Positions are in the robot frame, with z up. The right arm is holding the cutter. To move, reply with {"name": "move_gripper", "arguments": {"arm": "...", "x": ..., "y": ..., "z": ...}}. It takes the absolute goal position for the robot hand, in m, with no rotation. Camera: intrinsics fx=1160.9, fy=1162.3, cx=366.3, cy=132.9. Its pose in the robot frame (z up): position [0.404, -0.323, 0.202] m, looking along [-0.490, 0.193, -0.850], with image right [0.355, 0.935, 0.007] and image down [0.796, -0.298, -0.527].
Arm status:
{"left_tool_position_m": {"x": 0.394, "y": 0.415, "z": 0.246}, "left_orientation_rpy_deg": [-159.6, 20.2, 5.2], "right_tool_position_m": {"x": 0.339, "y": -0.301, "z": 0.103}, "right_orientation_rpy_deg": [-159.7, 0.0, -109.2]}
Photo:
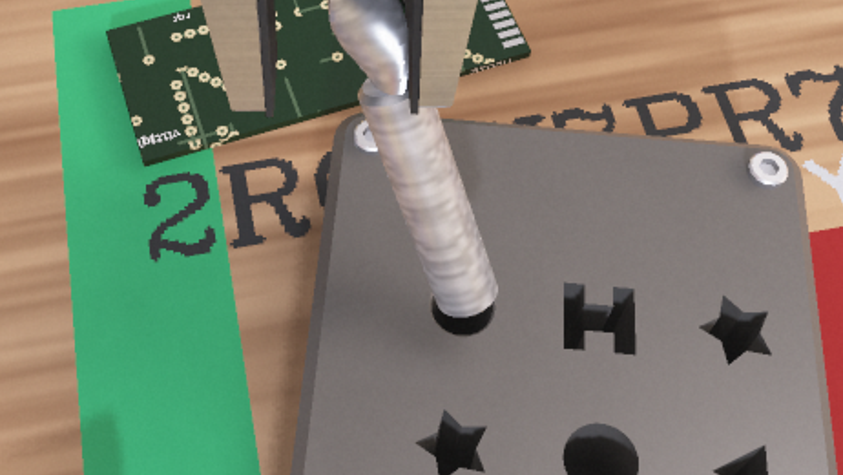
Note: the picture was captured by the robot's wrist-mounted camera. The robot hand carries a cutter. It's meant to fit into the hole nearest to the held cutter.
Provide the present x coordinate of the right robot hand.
0.339 m
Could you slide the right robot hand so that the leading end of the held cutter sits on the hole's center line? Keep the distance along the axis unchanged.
{"name": "move_gripper", "arguments": {"arm": "right", "x": 0.336, "y": -0.300, "z": 0.103}}
